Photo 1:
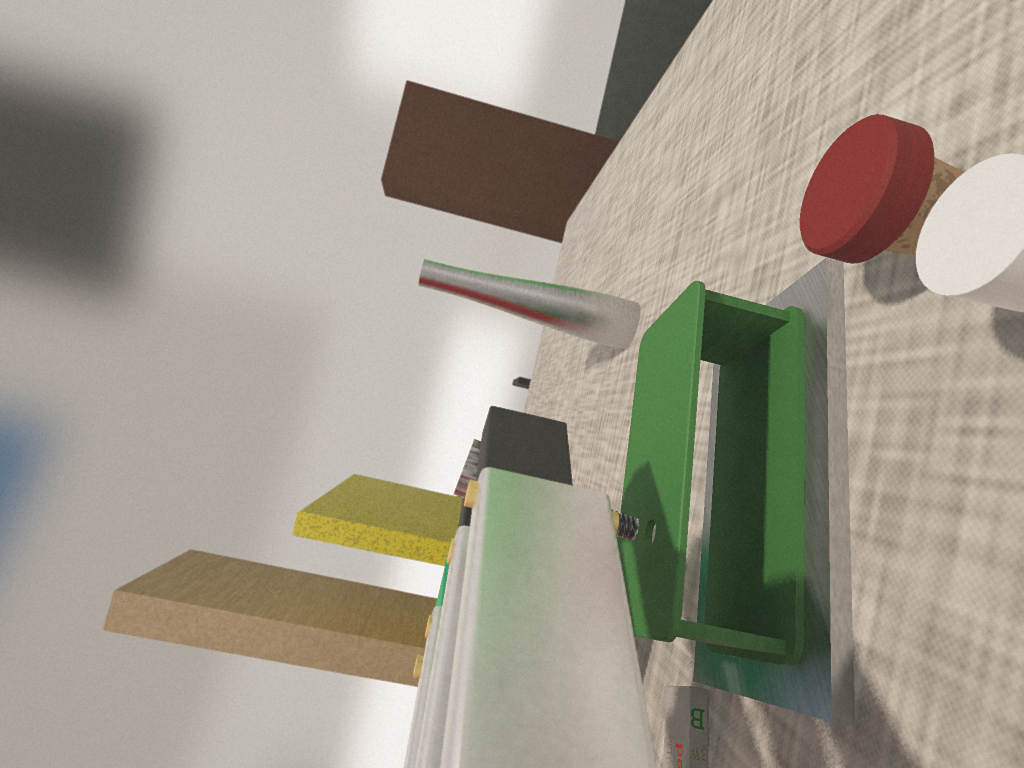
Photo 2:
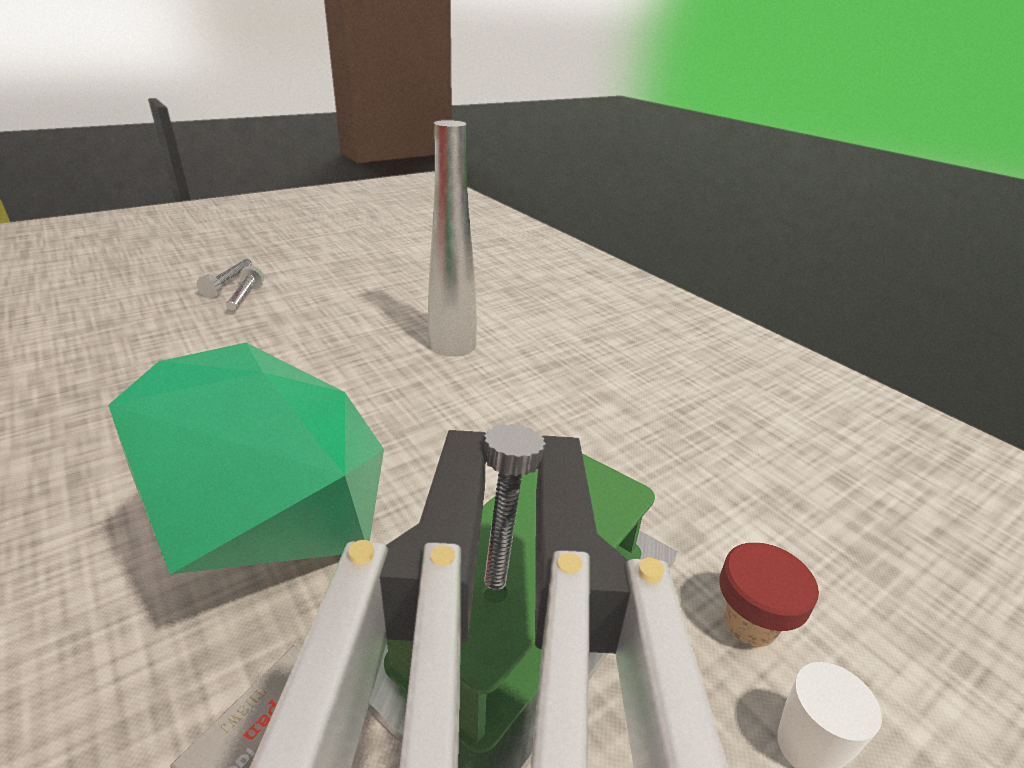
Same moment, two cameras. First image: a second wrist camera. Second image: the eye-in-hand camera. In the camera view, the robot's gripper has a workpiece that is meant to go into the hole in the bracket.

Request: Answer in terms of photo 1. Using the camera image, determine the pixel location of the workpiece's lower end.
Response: [635, 530]
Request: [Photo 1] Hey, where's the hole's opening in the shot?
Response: [649, 533]
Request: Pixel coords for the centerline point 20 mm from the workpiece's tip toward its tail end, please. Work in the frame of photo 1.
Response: [559, 502]
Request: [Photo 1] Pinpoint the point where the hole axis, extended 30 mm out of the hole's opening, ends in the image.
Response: [532, 507]
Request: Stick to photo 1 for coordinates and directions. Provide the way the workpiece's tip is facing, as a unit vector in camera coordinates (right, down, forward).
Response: [0.93, 0.35, 0.03]
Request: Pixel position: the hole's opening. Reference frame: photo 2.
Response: [495, 592]
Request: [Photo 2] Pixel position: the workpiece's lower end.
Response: [494, 583]
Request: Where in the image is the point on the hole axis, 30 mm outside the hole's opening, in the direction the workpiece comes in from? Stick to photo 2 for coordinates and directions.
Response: [499, 512]
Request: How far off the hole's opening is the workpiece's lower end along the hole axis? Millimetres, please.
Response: 3.7 mm
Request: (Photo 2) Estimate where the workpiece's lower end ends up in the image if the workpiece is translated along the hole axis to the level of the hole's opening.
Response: [494, 591]
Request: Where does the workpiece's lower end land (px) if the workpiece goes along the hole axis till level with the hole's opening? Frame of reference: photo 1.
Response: [649, 533]
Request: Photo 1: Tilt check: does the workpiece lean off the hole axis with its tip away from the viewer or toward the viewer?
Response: toward
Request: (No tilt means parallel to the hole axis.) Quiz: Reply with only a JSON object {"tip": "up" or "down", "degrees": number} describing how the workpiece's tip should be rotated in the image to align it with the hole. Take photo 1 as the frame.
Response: {"tip": "up", "degrees": 8}
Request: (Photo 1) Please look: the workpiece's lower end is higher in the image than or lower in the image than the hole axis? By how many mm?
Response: lower, 0.1 mm
